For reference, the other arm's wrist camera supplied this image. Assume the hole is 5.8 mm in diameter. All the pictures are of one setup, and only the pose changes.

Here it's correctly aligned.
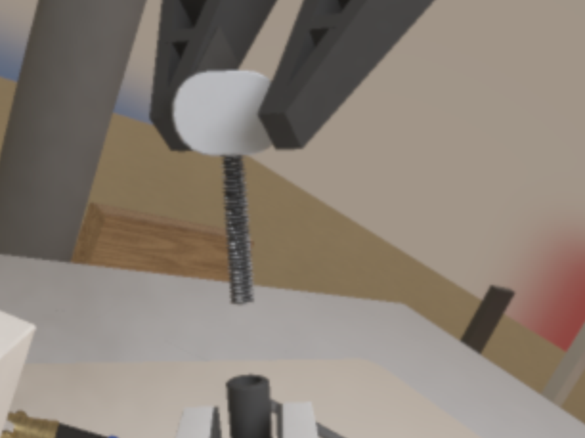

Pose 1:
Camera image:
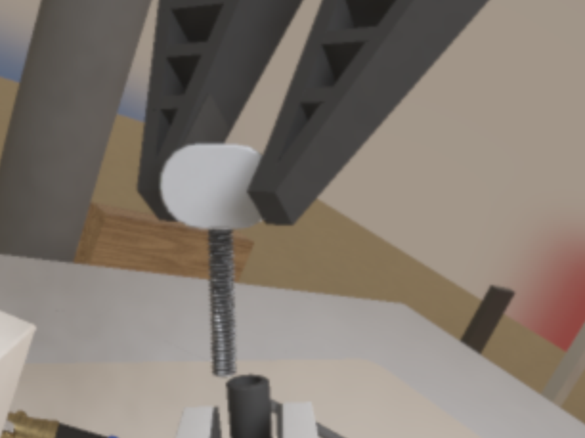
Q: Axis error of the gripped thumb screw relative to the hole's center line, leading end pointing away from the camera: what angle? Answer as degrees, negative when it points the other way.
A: 2

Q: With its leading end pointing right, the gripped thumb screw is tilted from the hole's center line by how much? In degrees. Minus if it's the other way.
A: -3

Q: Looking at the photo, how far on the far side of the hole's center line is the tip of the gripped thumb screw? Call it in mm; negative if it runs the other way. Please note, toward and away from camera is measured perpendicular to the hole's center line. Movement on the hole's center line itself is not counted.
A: -7.2
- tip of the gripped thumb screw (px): [224, 373]
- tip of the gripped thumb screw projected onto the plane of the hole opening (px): [225, 393]

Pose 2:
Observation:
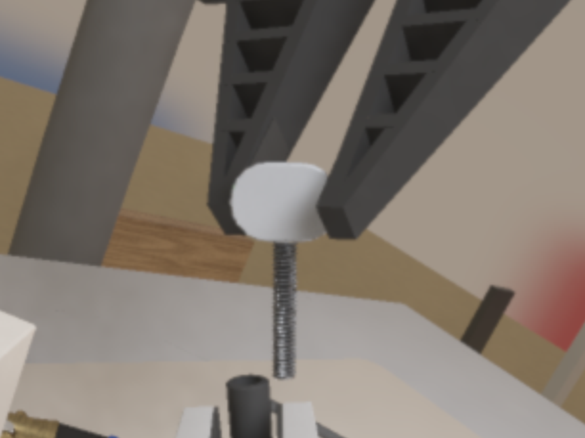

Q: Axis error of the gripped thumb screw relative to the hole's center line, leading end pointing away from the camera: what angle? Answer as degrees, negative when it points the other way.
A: 2

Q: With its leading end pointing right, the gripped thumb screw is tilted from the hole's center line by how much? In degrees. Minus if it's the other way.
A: -3

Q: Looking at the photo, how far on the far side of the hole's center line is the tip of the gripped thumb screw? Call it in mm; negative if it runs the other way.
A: 0.4
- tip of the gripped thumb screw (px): [284, 376]
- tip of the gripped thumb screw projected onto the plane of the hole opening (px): [284, 377]

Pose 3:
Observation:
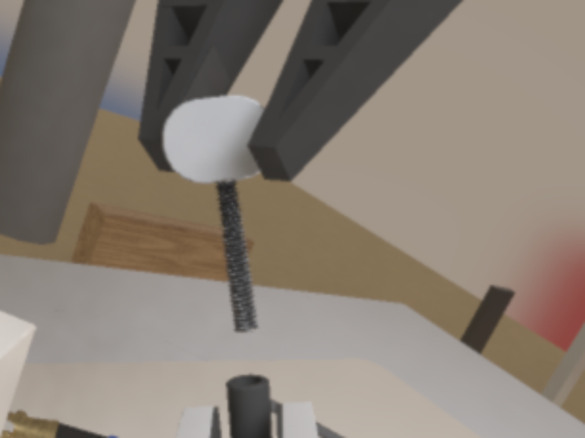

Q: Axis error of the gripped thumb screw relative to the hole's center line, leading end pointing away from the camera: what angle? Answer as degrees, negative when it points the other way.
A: -4

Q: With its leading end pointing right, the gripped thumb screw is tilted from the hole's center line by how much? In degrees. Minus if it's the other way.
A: 4

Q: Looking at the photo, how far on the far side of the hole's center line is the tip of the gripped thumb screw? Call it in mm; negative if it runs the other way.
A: -5.2
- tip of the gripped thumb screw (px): [246, 330]
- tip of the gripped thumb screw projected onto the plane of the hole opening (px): [250, 388]

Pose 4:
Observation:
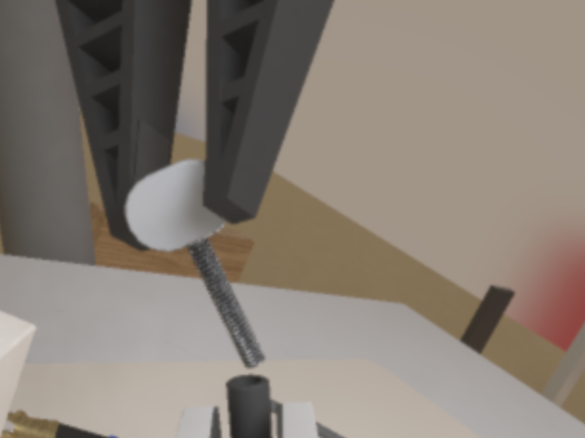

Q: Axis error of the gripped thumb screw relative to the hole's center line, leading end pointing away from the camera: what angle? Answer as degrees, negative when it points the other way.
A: 5

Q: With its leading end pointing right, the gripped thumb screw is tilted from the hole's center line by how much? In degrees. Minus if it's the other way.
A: 21

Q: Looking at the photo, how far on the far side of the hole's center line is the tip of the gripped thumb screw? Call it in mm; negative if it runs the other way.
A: 3.2
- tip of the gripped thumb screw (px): [255, 362]
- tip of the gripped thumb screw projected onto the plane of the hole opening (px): [256, 375]

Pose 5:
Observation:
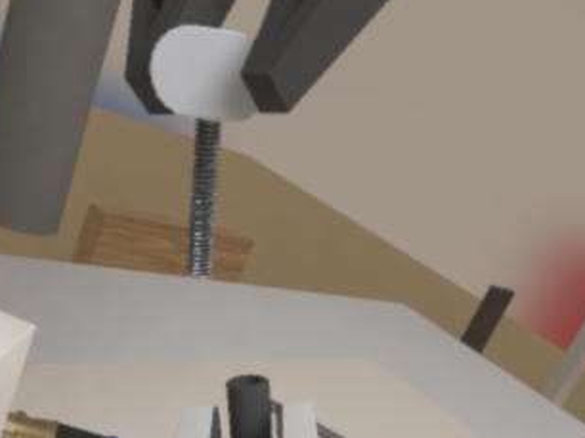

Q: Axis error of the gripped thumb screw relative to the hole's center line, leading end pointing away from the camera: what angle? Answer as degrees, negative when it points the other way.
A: 6

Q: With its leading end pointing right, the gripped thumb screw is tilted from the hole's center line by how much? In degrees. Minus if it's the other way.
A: -9

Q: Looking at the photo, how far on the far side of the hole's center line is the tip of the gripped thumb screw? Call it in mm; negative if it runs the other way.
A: -4.2
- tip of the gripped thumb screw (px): [198, 275]
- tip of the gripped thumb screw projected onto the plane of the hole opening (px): [208, 390]

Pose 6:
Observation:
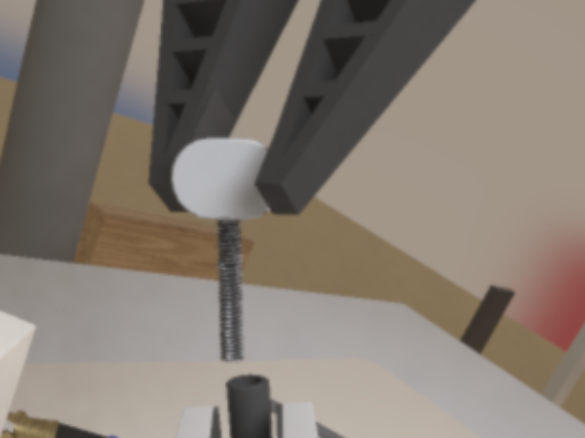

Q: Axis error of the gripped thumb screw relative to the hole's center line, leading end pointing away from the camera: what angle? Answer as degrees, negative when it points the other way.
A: 1

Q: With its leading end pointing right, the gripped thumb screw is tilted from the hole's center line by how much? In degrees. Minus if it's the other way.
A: -3

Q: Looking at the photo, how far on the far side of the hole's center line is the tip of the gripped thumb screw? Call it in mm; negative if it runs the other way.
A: -0.3
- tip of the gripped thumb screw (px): [232, 359]
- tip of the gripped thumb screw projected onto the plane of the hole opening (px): [233, 382]

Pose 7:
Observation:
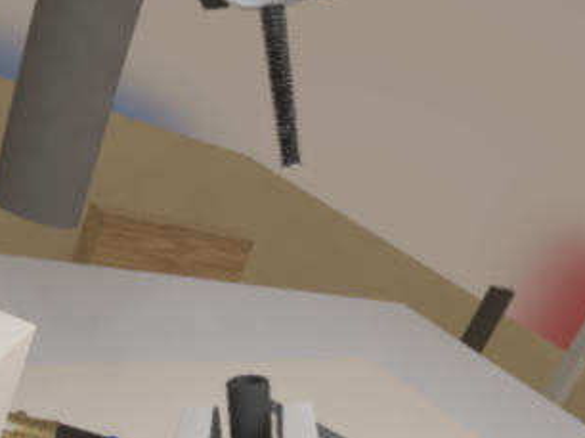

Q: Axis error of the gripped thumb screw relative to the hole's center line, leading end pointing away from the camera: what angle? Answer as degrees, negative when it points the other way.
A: -3

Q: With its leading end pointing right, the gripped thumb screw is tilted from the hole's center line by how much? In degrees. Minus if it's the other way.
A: 5

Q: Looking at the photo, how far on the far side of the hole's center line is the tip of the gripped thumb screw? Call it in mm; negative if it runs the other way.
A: 3.7
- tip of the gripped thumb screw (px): [291, 167]
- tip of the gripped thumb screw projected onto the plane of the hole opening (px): [300, 372]
